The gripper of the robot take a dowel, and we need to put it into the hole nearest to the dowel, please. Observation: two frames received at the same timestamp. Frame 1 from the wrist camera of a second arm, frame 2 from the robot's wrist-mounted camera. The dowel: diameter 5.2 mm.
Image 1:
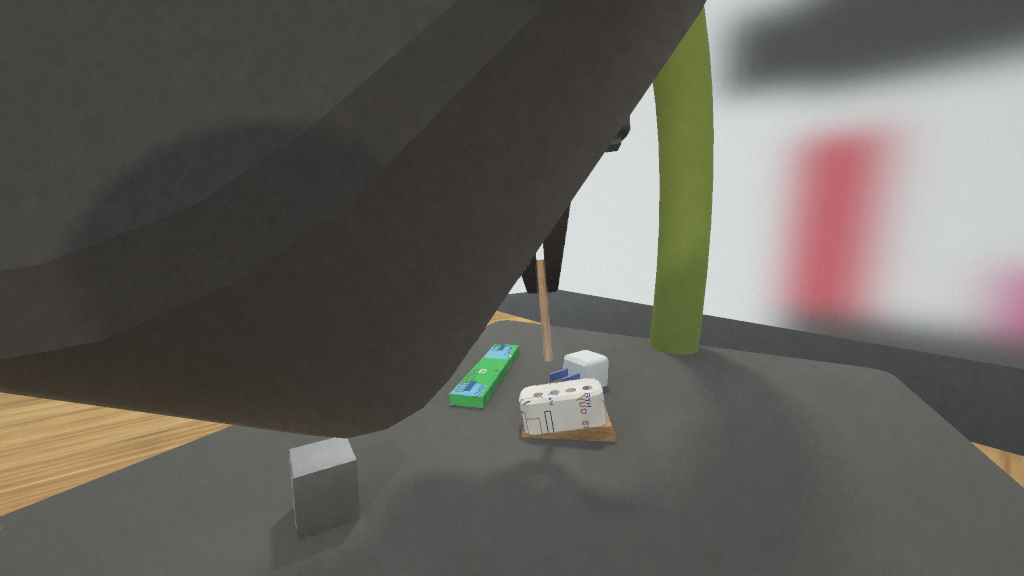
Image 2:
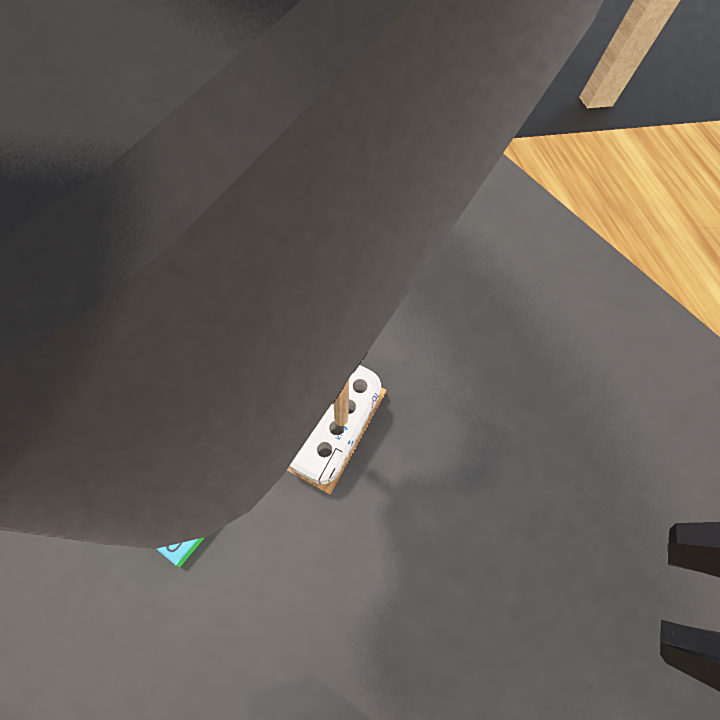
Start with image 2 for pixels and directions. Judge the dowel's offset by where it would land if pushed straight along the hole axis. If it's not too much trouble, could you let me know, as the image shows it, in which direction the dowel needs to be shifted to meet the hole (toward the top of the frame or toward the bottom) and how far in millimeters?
Toward the top of the frame, 0.9 mm
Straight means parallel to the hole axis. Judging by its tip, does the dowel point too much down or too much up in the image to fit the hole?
down
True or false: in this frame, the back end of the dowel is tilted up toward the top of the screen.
True
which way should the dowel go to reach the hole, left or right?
left
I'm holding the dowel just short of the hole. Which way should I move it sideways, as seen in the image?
Left.
